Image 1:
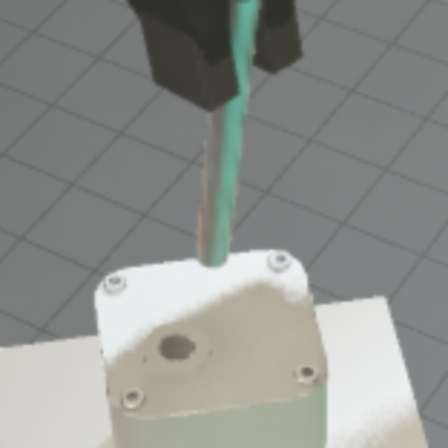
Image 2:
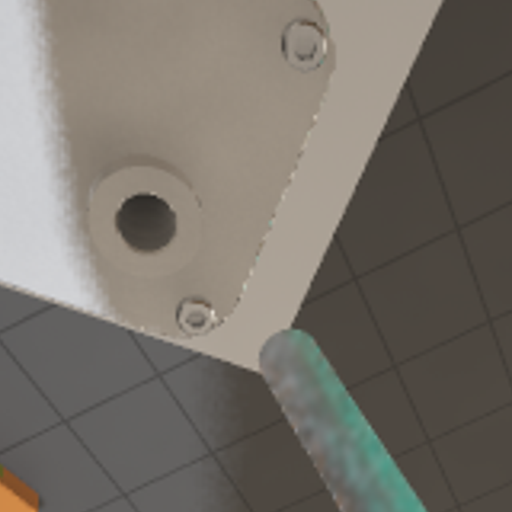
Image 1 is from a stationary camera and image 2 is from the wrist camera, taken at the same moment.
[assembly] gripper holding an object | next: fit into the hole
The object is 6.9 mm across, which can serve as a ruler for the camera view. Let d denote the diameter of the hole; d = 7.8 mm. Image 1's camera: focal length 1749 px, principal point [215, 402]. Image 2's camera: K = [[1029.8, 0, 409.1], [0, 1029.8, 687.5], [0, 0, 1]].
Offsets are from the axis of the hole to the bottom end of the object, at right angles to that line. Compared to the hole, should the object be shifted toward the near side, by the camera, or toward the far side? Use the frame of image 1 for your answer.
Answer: Toward the far side, 10.1 mm.
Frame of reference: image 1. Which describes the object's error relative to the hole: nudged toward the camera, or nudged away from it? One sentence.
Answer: It's nudged toward the camera.
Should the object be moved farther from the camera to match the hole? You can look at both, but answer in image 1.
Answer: Yes
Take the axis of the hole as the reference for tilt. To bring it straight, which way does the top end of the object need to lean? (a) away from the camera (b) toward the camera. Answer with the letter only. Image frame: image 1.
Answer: a
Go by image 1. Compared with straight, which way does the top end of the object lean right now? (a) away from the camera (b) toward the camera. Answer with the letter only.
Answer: b
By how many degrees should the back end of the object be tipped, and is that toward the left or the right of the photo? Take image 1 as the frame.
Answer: 5°, toward the left.
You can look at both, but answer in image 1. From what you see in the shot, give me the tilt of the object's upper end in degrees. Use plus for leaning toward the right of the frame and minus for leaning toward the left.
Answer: 5°
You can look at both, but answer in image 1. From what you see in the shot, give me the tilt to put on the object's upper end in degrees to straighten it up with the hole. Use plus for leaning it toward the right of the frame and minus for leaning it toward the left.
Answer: -5°
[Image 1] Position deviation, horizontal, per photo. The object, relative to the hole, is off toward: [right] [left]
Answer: Right
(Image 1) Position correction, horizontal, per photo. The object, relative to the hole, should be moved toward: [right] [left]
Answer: Left
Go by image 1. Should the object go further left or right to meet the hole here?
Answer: left
